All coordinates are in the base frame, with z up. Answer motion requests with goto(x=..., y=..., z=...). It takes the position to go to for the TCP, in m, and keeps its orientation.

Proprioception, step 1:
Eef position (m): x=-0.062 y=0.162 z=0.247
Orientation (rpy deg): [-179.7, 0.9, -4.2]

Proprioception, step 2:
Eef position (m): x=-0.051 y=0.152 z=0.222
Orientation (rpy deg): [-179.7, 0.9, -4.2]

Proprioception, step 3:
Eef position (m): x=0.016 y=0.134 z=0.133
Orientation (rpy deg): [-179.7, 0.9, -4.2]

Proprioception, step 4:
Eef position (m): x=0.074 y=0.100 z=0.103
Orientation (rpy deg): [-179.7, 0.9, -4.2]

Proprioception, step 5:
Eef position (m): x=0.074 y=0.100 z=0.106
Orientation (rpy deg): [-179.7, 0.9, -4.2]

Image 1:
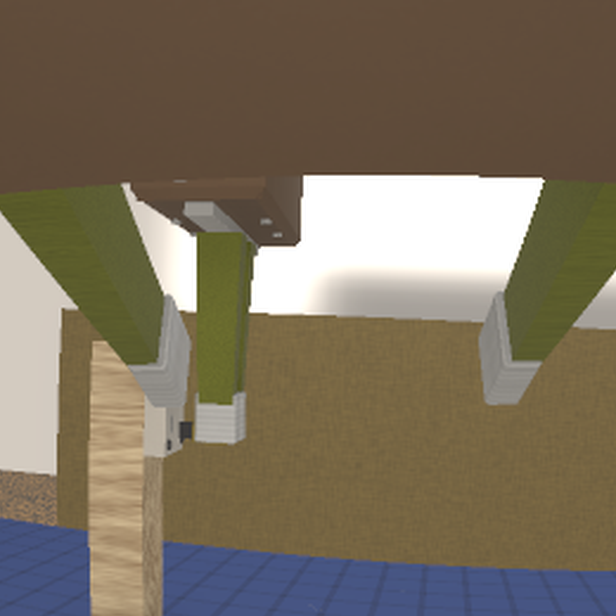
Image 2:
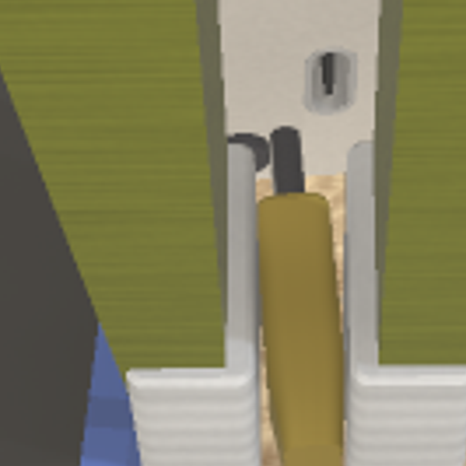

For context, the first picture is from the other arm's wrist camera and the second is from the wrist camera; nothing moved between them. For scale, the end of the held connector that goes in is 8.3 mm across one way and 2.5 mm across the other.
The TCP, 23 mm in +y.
goto(x=0.074, y=0.123, z=0.106)
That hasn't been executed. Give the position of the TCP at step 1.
x=-0.062 y=0.162 z=0.247
